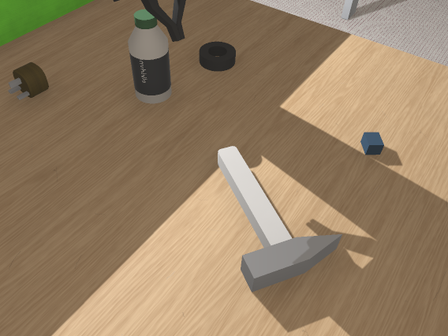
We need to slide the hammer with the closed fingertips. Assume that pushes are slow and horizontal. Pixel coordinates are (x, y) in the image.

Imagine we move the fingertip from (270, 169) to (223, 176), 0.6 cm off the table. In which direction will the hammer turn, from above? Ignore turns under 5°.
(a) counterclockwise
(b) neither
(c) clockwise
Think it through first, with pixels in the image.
In the image, it goes mostly left.
The center of mass is at (282, 254). Projected to the push's height, it's at (281, 258).
The push's line passes above the center of mass.
Pushing left, above the center of mass, turns it counterclockwise.
Answer: a
